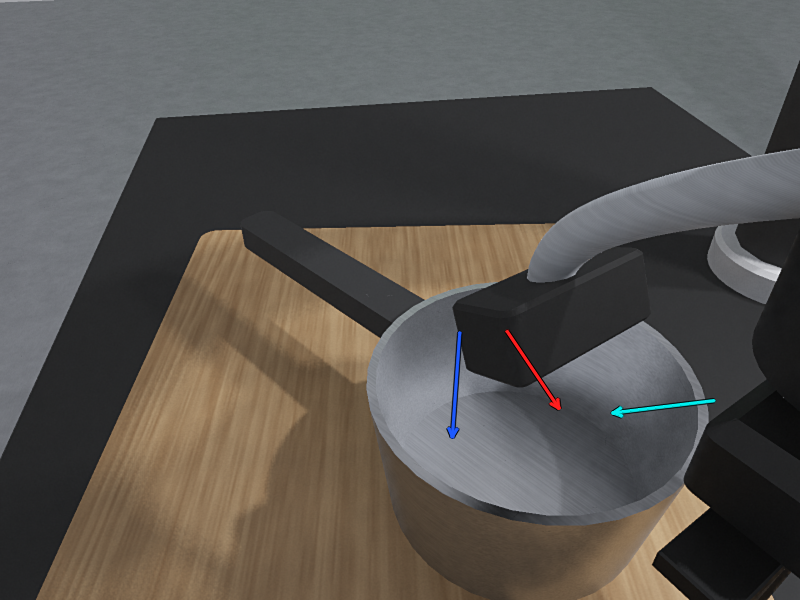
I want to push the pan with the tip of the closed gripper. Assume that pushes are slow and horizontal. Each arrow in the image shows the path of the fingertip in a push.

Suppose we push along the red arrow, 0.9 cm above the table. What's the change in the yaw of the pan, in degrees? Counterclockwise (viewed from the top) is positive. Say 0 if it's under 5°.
-18

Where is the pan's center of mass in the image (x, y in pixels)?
[503, 432]
